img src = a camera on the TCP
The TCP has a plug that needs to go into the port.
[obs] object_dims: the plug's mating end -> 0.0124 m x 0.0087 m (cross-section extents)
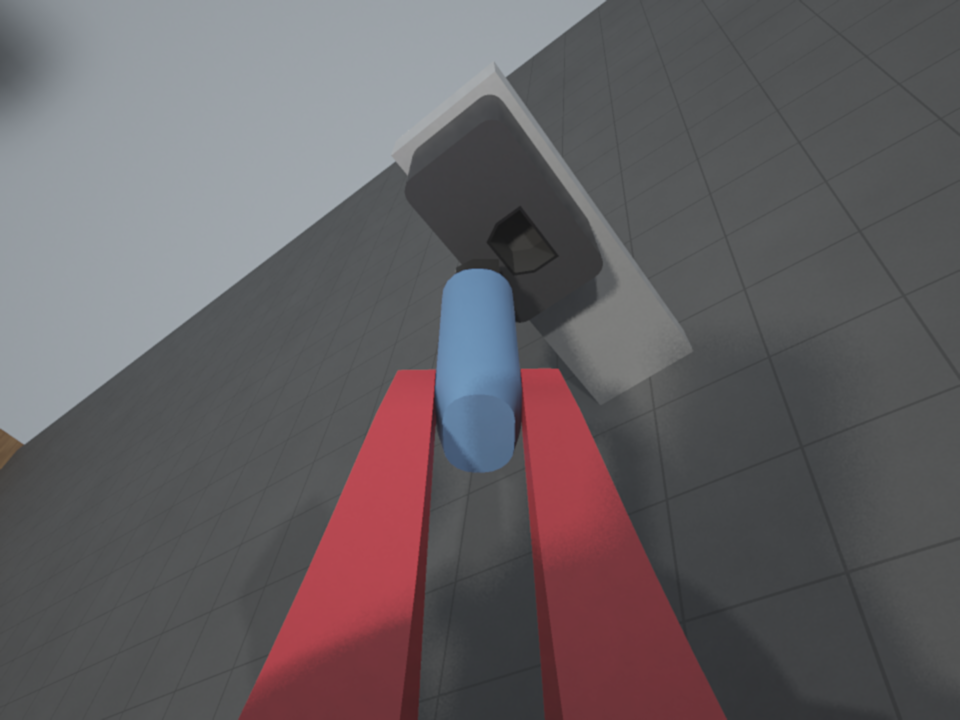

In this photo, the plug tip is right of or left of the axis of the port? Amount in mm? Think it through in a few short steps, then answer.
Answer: Leading end at (477, 285), port at (519, 245)
Gap along the axis ≈ 6.5 mm
Pushed straight in, it lands at (477, 272)
Its miss has a component of 44.2 px left
Scale that way ≈ 4.7 px/mm
Offset = 44.2 / 4.7 = 9.4 mm
Answer: left, 9.4 mm
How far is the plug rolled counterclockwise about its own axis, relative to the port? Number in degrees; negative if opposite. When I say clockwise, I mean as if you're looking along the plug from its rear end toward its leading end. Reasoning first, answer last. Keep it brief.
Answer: Across its leading end, its midline runs from (456, 286) to (498, 285)
Matched to the port, that would run from (461, 297) to (494, 274)
So it's rolled about 37° clockwise
Answer: -37
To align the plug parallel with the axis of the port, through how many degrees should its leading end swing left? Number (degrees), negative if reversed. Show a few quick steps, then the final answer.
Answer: Leading end at (477, 285)
30 mm back along its center line: (478, 364)
If it were straight, that would be at (478, 364)
The difference has a component of 0.0 px right
At about 5.78 px/mm, that's 0.0 / 5.78 = 0.0 mm
Its rear end leans asin(0.0 / 30) = 0° that way
Answer: 0
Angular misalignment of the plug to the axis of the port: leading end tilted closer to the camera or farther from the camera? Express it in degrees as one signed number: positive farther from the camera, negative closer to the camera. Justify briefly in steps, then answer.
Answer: If it were straight, the plug would be seen about 27° from end-on
It's seen about 27° from end-on
Its rear end leans 27 - 27 = 0°
Answer: 0
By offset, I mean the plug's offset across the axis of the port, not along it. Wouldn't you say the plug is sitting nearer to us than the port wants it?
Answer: No
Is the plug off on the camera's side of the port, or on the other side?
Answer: the other side
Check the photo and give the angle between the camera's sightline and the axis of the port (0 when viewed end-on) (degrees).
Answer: 24°
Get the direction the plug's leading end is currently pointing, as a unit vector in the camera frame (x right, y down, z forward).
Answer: [-0.01, -0.55, 0.83]
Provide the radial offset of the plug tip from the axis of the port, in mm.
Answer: 10.9 mm
